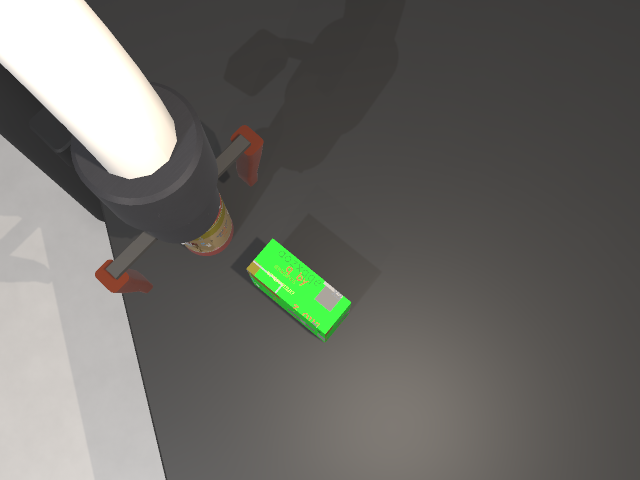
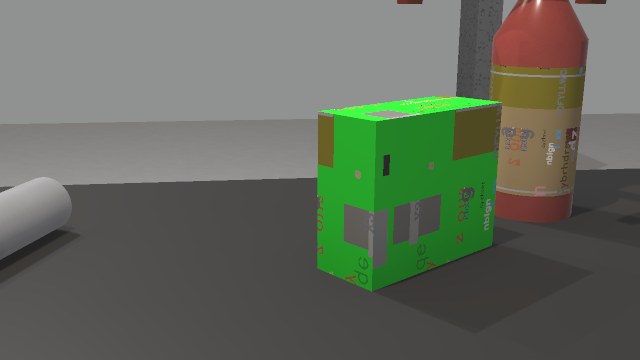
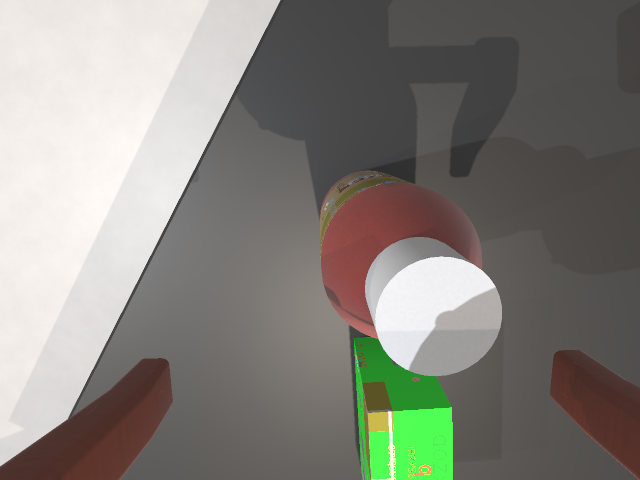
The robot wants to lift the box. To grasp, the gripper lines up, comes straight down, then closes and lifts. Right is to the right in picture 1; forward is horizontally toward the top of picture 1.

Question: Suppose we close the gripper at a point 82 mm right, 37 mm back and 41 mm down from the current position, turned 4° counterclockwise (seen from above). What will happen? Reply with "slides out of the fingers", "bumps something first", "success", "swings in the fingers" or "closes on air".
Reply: closes on air
